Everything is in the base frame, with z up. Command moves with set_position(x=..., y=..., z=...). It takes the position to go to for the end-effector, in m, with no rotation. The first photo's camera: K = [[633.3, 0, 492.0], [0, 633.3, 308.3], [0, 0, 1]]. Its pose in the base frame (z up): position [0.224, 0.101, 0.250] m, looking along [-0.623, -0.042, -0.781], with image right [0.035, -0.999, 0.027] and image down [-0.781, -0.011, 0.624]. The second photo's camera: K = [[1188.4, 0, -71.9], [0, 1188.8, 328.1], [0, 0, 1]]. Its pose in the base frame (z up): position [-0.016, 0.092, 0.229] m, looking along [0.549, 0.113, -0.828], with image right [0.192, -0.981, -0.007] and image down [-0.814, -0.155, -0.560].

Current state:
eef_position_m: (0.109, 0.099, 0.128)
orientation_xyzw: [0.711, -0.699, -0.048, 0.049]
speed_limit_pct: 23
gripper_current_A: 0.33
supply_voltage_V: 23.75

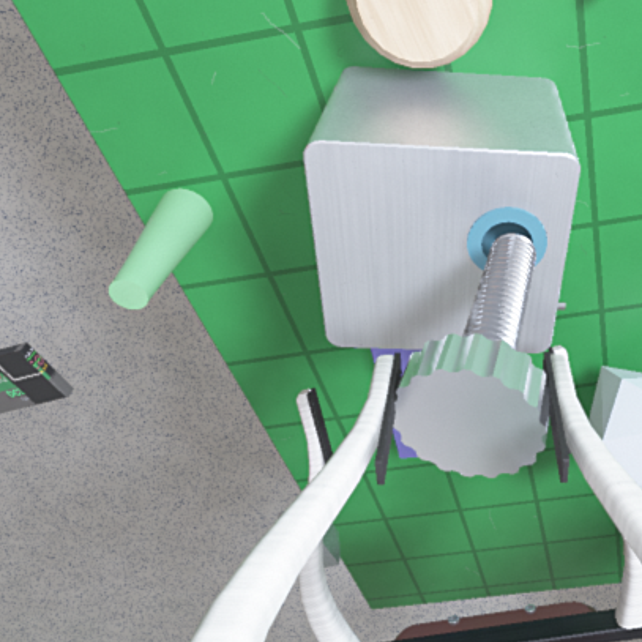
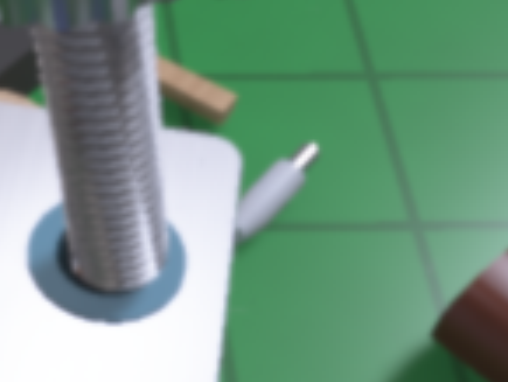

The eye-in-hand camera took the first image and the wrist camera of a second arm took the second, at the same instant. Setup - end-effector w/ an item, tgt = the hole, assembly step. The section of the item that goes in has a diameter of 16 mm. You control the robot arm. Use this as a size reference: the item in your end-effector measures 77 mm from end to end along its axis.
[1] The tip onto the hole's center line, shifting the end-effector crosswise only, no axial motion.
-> set_position(x=0.111, y=0.101, z=0.128)
